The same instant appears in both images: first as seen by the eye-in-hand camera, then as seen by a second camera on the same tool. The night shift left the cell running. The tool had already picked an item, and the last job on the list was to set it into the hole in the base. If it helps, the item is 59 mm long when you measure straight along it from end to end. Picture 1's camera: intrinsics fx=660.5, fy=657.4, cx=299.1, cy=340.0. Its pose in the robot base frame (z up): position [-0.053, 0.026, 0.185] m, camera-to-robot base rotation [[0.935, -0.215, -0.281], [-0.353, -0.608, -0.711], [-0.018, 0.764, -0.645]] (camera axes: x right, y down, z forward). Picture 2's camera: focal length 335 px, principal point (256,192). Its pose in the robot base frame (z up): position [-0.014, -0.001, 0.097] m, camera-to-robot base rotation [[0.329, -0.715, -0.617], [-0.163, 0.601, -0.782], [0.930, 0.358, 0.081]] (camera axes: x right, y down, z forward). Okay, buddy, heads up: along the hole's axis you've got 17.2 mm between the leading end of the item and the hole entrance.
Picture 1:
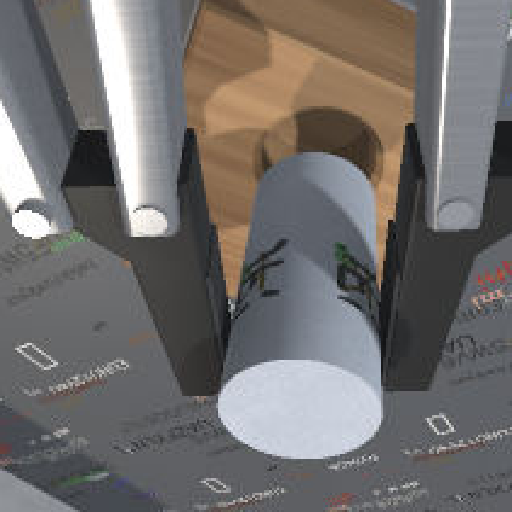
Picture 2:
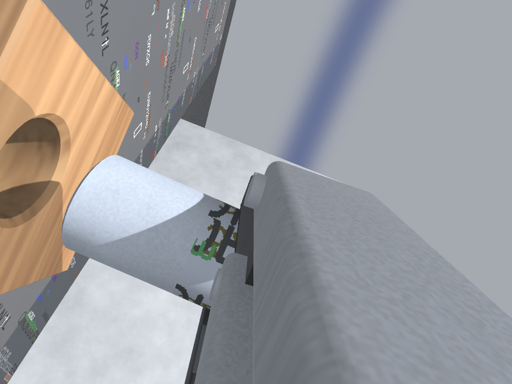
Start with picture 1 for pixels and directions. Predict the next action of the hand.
Tilt the item's rear end 2.2 degrees right and 3.1 degrees farther from the camera, pivoting on its tip. Shift the item 1 mm right and 2 mm farther from the camera. Then slide it straight in.

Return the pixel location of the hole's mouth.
(318,165)

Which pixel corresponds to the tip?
(314,202)

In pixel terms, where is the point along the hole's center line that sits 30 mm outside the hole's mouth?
(318,247)

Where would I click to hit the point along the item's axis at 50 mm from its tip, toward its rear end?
(302,370)

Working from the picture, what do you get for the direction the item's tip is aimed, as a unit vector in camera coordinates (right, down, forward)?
[0.06, -0.73, 0.68]

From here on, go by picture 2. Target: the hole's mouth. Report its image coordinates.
(34,171)

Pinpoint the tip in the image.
(92,200)

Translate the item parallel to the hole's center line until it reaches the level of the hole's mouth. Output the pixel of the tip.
(28,176)

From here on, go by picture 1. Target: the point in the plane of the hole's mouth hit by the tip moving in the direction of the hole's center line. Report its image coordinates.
(315,158)
